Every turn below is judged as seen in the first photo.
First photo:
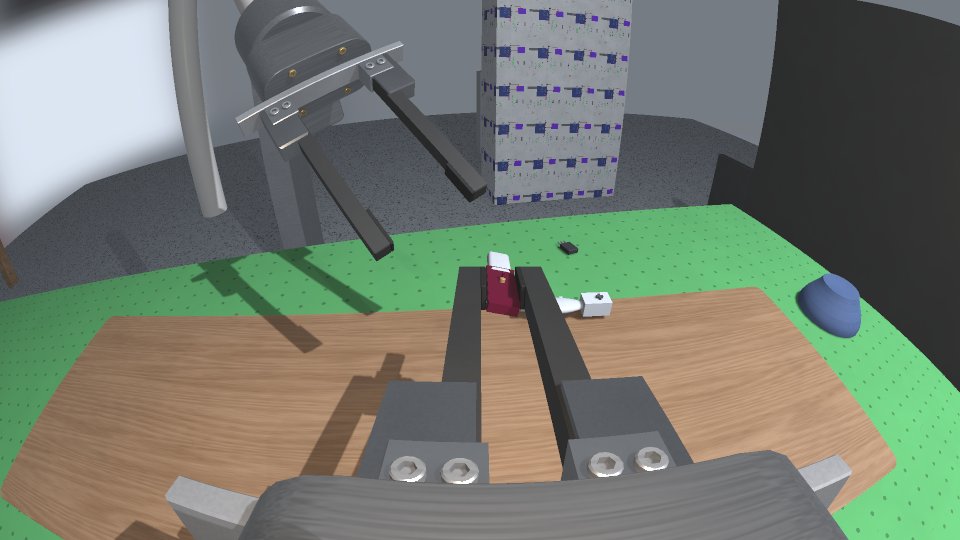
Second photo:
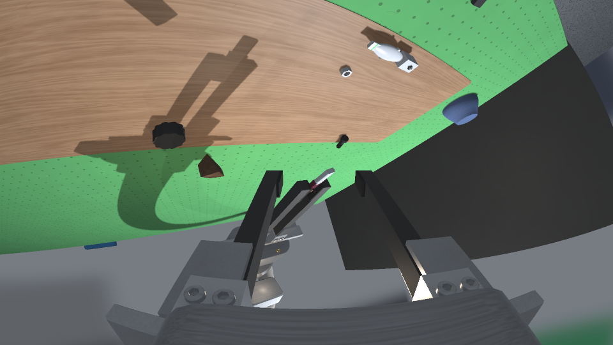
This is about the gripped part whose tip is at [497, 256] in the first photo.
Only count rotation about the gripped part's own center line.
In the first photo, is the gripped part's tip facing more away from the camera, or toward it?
away
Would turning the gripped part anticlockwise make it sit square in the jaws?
yes
